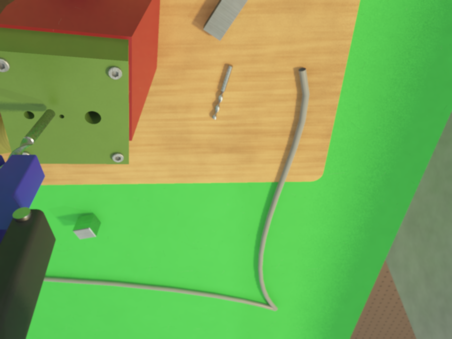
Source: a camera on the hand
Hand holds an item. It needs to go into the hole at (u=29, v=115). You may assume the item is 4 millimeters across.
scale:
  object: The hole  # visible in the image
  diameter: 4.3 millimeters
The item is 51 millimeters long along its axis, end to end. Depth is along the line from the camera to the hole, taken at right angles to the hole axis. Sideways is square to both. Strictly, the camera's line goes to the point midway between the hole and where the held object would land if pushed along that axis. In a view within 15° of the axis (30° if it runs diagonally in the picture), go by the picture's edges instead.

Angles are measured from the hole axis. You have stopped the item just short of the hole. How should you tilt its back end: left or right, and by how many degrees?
Right, 12°
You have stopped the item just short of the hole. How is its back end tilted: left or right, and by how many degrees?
Left, 12°
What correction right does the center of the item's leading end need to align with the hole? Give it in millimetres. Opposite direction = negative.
-7.8
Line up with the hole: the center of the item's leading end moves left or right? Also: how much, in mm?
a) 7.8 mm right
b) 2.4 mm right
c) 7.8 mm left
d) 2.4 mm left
c
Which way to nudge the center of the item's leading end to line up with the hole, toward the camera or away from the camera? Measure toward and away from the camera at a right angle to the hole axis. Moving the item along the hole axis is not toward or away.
away
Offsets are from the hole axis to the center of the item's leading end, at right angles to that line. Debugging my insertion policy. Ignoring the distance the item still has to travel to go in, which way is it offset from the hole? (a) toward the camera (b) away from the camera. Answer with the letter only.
a
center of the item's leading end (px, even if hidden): (50, 112)
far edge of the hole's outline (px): (27, 118)
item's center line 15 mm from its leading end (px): (36, 130)
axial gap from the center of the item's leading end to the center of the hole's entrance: 4.4 mm
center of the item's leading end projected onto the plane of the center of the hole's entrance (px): (52, 107)
